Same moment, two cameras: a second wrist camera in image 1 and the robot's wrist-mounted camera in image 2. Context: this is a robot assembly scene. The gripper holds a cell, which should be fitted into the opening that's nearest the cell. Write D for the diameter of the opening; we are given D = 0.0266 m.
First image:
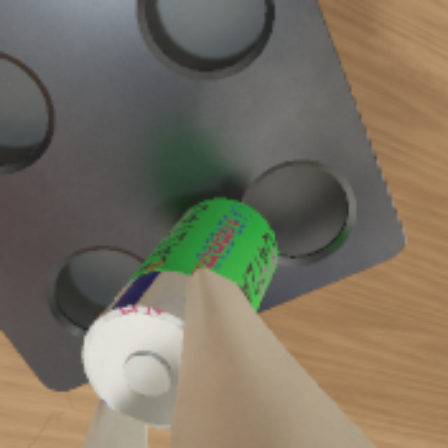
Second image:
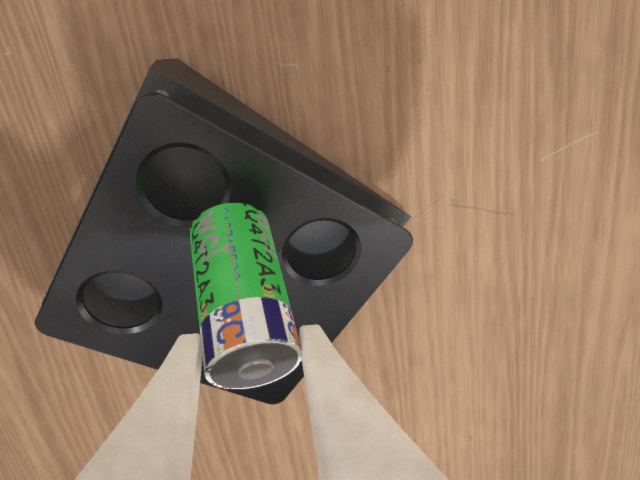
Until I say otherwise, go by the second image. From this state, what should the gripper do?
Tilt the cell's tail end 11 degrees left and 15 degrees closer to the camera, pivoting on its leading end. Shift the cell 16.5 mm left and 9.6 mm closer to the camera. Then guide it straight in.
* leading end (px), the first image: (226, 247)
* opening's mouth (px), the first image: (298, 215)
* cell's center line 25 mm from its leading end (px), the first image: (194, 299)
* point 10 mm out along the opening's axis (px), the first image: (303, 234)
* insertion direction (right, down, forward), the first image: [-0.09, -0.44, 0.90]
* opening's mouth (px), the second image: (184, 186)
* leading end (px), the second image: (230, 230)
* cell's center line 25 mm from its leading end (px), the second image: (241, 291)
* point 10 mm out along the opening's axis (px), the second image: (180, 200)
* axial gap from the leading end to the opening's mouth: 7.6 mm
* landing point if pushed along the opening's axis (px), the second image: (230, 219)
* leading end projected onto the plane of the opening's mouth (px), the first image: (225, 232)
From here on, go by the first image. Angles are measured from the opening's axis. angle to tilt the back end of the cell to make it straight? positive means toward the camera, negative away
-7°
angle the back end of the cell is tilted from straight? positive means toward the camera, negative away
+7°
